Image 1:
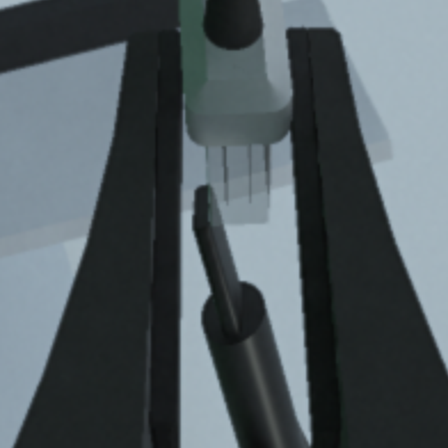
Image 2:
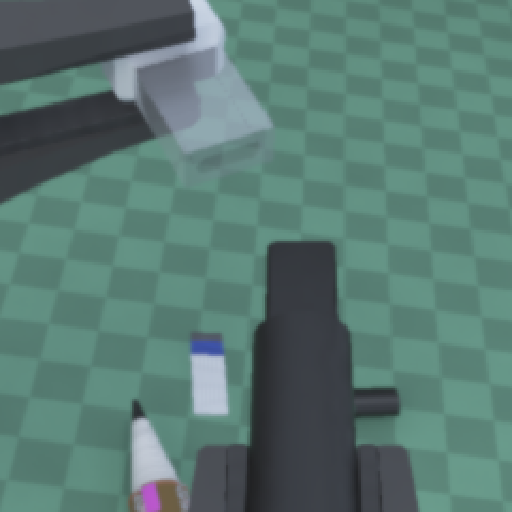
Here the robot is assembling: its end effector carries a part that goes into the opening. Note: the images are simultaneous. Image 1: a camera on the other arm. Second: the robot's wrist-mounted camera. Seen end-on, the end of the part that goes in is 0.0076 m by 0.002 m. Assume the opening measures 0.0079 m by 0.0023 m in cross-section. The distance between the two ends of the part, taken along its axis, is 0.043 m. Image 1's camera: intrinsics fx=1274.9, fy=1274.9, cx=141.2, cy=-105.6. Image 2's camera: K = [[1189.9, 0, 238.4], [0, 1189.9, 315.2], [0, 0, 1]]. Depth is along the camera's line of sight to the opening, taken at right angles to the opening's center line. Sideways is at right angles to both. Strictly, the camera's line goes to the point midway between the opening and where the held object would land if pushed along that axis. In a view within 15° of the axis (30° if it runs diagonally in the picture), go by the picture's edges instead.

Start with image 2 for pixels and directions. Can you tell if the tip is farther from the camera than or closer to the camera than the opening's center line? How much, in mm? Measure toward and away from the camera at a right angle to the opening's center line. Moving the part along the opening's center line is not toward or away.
4 mm farther
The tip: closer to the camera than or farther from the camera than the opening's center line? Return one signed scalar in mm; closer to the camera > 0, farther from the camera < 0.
-4
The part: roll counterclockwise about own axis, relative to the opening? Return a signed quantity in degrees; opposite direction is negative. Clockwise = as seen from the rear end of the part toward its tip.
2
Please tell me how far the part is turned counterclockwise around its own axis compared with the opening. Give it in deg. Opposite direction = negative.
2
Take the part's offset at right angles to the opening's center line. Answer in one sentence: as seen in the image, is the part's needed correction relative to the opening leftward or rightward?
Its needed correction is leftward.
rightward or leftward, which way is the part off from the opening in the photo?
rightward
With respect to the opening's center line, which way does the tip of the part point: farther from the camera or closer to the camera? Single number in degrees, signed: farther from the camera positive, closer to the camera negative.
22
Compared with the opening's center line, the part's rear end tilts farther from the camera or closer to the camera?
closer
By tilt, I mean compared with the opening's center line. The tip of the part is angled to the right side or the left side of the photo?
It is angled to the right side.
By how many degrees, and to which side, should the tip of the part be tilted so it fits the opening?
20° to the left
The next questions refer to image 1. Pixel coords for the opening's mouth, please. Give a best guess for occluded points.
[236, 170]
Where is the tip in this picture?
[202, 205]
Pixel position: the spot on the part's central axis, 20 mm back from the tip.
[245, 353]
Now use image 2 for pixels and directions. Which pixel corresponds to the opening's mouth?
[230, 157]
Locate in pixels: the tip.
[301, 248]
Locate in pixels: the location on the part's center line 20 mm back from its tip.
[302, 379]
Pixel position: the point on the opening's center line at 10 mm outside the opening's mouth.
[268, 219]
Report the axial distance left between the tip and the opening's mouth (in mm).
13
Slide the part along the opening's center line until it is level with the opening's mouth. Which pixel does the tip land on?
[252, 171]
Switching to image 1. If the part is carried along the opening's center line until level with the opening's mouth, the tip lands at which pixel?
[198, 145]
